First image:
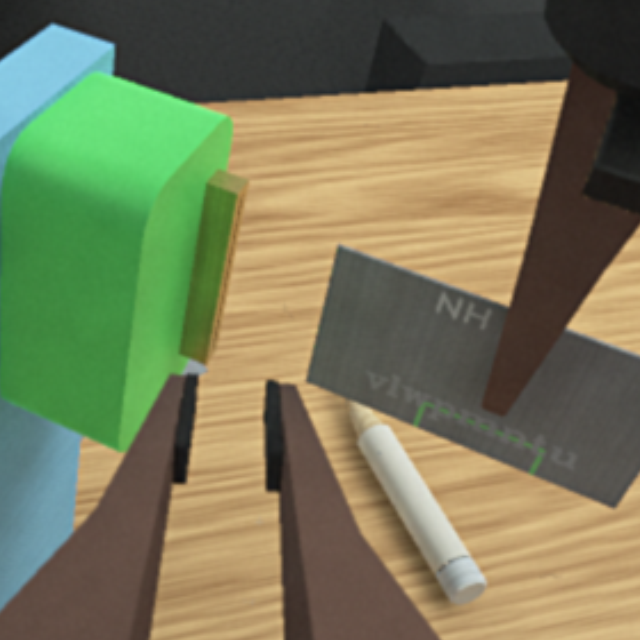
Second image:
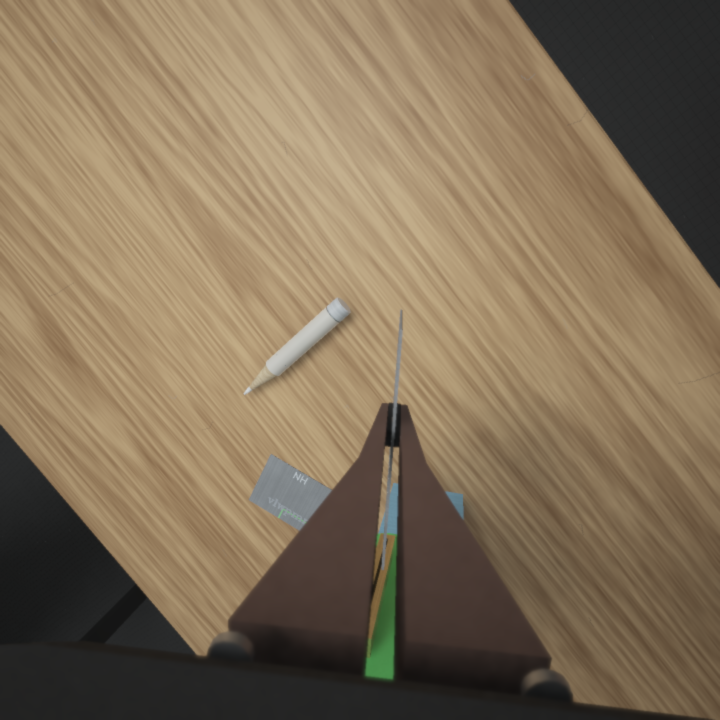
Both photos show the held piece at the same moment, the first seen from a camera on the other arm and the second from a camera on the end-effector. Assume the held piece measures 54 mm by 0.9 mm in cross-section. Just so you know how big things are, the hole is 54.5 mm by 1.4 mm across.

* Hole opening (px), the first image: (226, 278)
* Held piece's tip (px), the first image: (320, 317)
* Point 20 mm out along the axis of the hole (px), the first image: (294, 304)
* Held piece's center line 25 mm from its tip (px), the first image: (411, 353)
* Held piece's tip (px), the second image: (385, 523)
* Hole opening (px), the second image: (376, 577)
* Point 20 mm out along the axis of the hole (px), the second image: (379, 537)
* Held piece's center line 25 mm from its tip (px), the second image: (389, 469)
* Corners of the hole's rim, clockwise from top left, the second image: (385, 539), (388, 539), (365, 628), (361, 627)
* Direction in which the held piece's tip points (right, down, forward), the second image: [-0.06, 0.97, 0.24]
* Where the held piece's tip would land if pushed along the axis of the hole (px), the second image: (381, 580)
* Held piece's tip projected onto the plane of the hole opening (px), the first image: (223, 279)
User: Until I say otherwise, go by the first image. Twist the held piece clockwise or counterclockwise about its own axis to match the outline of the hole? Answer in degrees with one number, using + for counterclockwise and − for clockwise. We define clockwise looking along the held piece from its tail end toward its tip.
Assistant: -8
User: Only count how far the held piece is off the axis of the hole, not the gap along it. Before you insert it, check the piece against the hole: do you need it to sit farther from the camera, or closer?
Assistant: Farther
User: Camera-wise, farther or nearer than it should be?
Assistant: Nearer
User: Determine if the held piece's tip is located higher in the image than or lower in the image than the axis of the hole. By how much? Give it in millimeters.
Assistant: Lower, 0.6 mm
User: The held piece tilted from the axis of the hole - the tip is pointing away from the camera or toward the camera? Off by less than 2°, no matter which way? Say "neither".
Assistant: neither
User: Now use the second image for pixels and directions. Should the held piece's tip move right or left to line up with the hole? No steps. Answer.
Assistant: Left
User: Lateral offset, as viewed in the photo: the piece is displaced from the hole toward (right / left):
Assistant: Right
